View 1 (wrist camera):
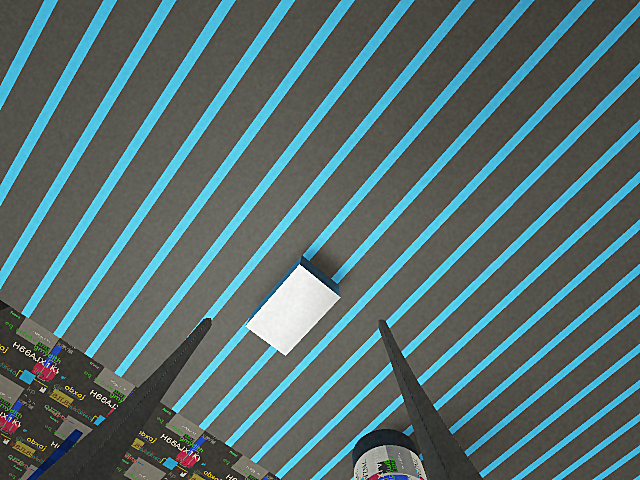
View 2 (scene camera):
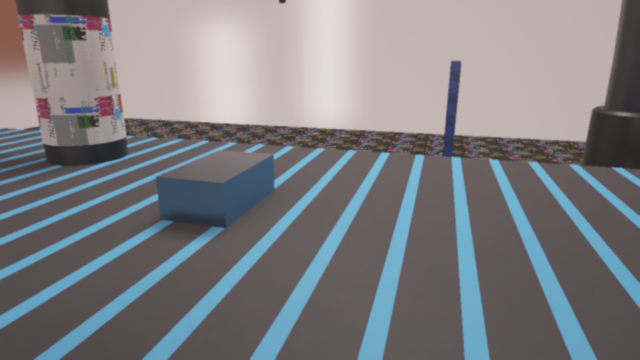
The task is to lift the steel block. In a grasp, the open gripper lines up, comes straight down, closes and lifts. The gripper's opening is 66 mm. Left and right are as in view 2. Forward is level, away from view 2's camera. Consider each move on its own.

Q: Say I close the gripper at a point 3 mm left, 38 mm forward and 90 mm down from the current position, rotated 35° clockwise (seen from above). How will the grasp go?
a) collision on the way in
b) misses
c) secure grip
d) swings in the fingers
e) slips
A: c

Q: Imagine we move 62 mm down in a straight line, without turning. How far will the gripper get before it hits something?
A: All the way

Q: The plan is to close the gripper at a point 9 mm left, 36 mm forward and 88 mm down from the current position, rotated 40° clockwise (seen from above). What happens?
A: It's held firmly, and lifts cleanly.

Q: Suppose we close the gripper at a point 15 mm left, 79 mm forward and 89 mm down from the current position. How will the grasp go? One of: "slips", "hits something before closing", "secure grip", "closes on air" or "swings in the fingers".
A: closes on air

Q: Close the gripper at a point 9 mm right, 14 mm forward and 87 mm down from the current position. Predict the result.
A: It slips out as the fingers close.

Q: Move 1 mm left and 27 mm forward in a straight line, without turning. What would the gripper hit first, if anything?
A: Nothing

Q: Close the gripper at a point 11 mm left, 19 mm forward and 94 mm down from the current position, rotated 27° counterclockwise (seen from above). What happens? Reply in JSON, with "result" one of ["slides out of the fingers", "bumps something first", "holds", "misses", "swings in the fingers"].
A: {"result": "bumps something first"}

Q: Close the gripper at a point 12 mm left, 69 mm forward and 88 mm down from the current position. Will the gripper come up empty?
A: Yes

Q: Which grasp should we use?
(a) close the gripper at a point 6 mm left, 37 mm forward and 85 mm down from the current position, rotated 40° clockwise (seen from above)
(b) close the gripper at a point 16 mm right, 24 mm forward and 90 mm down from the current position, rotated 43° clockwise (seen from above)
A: (a)

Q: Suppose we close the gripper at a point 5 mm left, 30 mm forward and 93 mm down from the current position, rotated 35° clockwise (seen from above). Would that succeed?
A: Yes

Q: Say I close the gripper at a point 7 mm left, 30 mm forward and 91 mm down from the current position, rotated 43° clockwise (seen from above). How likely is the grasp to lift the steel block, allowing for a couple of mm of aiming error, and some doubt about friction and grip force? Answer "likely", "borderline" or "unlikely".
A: likely
